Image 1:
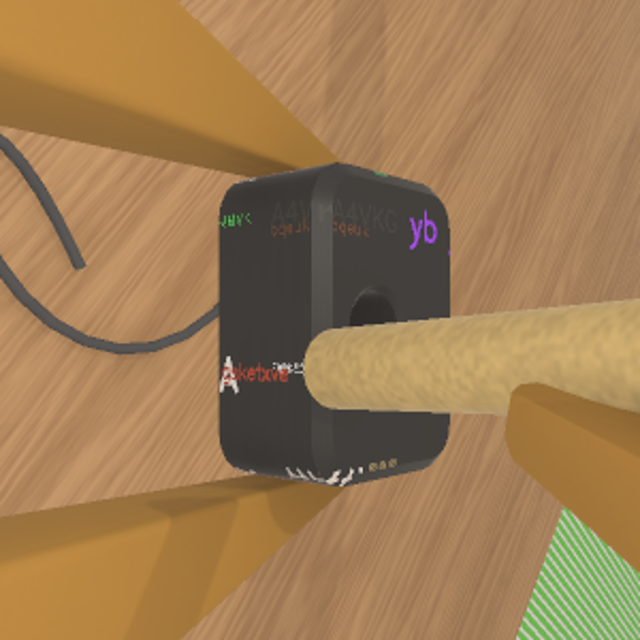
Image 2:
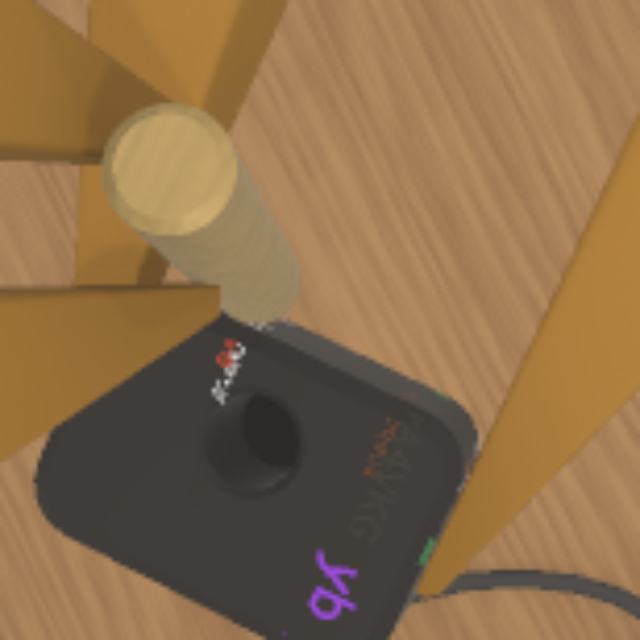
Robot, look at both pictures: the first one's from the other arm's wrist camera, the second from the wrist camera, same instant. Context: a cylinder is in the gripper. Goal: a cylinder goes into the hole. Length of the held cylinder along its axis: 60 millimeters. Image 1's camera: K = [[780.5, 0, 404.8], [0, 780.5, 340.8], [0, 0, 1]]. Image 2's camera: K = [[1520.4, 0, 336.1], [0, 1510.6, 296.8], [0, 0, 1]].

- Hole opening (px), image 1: [378, 328]
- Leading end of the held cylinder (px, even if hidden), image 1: [332, 368]
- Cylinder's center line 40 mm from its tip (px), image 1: [599, 360]
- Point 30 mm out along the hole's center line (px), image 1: [559, 326]
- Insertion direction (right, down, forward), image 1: [-0.79, 0.00, 0.61]
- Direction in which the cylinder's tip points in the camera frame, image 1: [-0.65, 0.05, 0.75]
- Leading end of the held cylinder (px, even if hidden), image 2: [257, 281]
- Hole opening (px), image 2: [249, 443]
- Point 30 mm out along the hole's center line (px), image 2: [175, 480]
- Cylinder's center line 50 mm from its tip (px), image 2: [187, 192]
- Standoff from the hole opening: 7.9 mm
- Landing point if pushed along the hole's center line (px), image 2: [273, 280]
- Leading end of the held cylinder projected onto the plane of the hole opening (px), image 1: [288, 367]
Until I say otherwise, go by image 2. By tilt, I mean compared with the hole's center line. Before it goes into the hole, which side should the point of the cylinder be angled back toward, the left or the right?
It should be angled back toward the right.
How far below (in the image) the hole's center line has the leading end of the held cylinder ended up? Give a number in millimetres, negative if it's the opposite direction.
-19.3
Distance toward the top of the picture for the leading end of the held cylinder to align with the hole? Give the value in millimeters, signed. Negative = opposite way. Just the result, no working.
-19.3
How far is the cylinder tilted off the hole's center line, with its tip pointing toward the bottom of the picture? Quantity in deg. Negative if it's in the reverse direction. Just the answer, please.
+9
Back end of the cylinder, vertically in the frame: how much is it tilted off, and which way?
9°, up
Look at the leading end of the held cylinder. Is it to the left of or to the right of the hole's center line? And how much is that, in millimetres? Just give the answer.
Right, 3.0 mm
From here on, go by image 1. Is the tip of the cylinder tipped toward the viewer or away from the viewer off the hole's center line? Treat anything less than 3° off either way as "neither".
Away
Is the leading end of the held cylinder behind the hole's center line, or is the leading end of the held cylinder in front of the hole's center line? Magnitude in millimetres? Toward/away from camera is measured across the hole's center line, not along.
In front, 18.7 mm
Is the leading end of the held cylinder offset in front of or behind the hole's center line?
In front
